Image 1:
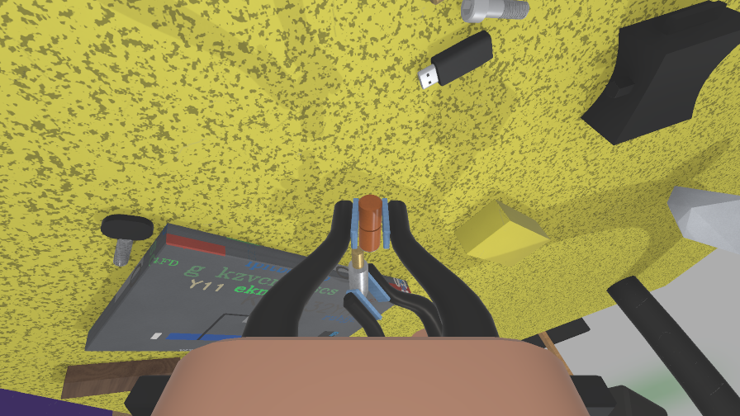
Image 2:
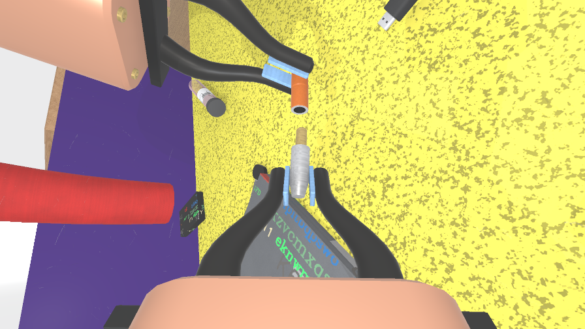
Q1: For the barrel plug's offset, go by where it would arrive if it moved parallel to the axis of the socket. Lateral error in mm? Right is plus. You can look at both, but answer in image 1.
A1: -5.0 mm
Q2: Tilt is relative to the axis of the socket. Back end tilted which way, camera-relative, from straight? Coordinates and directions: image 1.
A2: Toward the camera.
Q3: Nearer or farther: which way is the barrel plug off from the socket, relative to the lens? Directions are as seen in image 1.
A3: Farther
